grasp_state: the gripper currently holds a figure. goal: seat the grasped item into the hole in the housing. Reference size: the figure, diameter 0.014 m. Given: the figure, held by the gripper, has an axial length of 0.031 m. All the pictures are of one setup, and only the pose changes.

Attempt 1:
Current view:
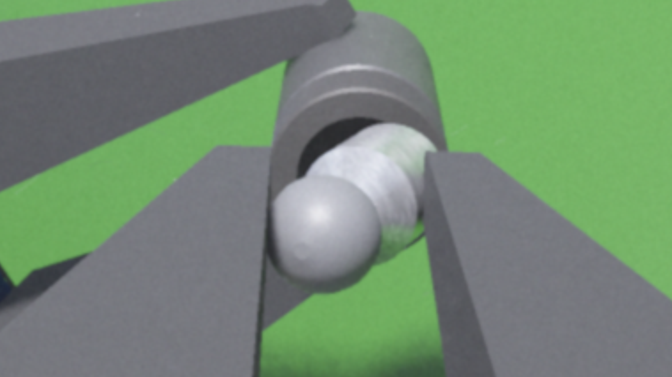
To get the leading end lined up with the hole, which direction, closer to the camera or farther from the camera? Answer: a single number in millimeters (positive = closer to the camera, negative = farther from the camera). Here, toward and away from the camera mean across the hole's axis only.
-1.2
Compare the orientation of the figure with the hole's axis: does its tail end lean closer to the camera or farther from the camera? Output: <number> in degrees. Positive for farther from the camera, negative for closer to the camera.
-7
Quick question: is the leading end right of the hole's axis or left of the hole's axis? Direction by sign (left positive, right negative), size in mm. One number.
-4.2
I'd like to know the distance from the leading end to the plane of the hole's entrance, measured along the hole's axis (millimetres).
4.4 mm

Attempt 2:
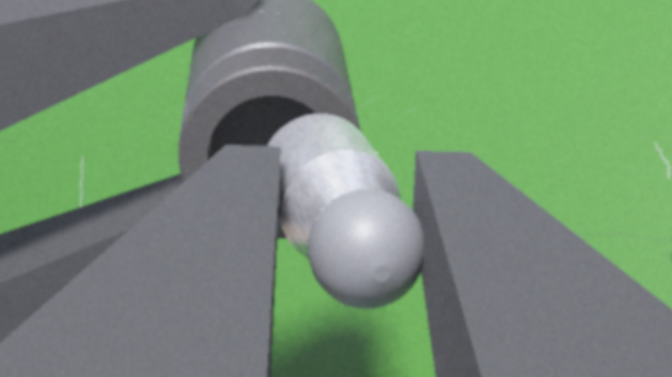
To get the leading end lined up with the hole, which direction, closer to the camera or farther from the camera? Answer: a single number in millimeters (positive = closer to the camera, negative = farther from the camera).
0.5
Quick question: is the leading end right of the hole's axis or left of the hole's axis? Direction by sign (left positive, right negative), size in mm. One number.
-5.4
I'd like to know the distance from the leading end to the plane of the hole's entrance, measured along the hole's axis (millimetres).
3.7 mm

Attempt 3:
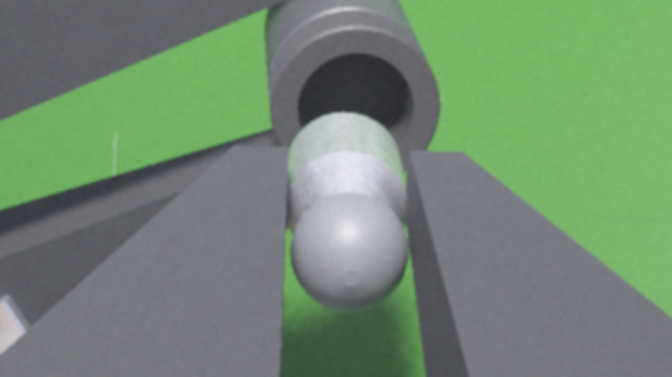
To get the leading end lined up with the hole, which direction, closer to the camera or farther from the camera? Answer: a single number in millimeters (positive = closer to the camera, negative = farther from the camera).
0.5
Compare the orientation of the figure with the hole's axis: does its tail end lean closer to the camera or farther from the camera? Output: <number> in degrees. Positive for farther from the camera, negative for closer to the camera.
0
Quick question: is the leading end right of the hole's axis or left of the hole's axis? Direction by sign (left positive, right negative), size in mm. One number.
3.2
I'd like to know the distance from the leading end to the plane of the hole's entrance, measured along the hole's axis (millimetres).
18.0 mm

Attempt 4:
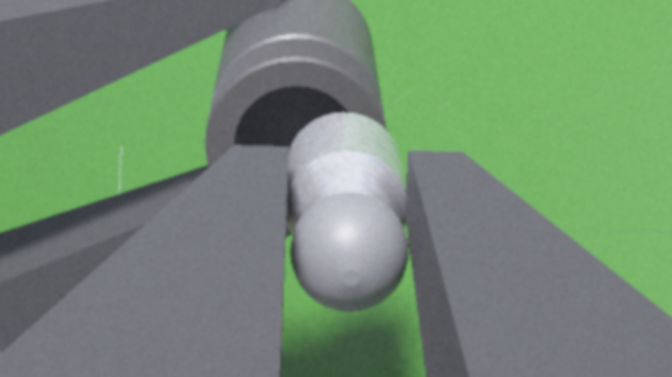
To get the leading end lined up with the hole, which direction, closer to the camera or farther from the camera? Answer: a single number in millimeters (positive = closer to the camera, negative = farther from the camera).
0.5
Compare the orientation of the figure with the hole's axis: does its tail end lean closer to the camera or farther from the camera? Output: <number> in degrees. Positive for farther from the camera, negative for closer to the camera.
0
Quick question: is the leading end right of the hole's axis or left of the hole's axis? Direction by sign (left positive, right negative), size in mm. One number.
-5.8
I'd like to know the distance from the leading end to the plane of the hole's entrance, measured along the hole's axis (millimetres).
5.9 mm

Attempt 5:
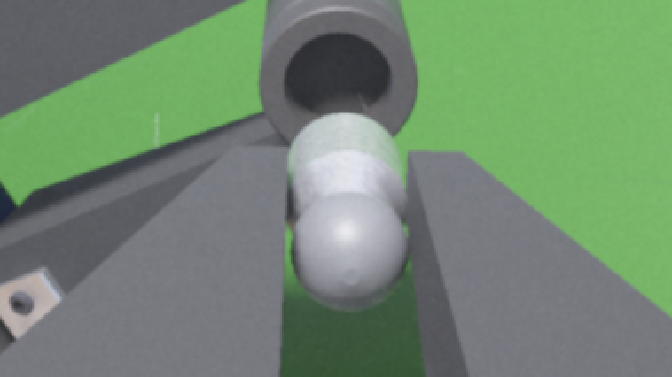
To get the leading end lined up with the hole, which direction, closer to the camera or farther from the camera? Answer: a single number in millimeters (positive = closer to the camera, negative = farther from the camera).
0.1
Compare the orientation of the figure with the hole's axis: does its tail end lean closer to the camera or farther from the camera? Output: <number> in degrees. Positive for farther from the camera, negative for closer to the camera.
0
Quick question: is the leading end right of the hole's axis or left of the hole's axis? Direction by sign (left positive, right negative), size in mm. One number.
0.0
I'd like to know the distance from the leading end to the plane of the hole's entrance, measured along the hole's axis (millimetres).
31.2 mm

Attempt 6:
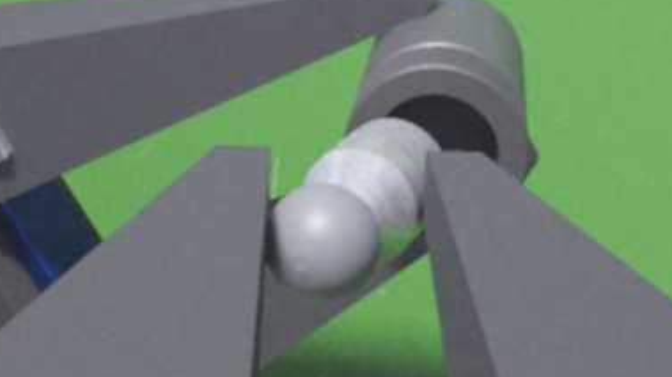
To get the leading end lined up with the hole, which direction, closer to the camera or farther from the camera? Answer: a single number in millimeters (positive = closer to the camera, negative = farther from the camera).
1.9
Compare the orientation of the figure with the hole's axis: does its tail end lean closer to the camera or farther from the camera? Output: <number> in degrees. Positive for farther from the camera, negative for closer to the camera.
0
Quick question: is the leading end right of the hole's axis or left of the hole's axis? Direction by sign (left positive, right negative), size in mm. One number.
4.6
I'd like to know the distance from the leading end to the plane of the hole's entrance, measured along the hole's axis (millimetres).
3.4 mm

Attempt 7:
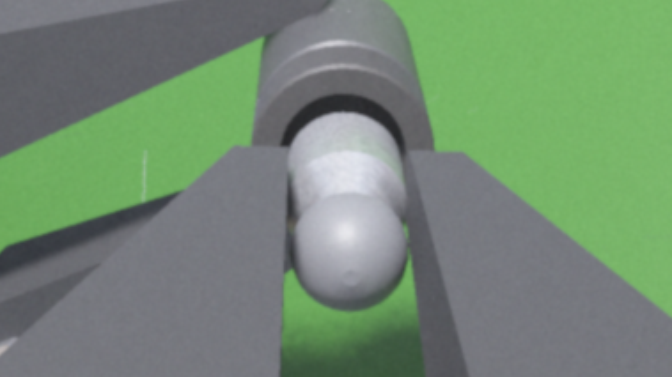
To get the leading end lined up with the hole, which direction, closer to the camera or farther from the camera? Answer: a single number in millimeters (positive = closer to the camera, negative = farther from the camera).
0.0
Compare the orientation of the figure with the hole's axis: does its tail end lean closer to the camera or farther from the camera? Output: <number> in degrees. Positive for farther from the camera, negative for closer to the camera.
0
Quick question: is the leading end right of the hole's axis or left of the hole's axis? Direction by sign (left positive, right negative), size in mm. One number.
0.0
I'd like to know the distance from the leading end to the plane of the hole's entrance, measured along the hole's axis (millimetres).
4.1 mm

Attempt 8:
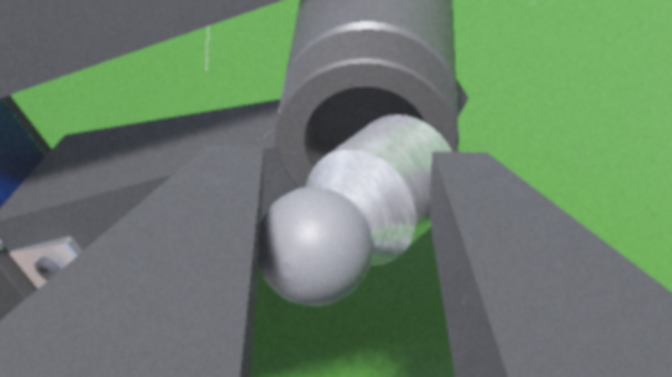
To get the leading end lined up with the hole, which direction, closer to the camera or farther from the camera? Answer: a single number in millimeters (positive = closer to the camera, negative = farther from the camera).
0.2
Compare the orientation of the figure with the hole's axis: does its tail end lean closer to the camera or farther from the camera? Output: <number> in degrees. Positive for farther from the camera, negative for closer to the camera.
-10
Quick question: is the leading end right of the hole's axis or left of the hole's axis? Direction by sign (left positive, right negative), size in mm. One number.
-5.1
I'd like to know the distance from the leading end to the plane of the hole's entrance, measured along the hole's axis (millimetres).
5.6 mm
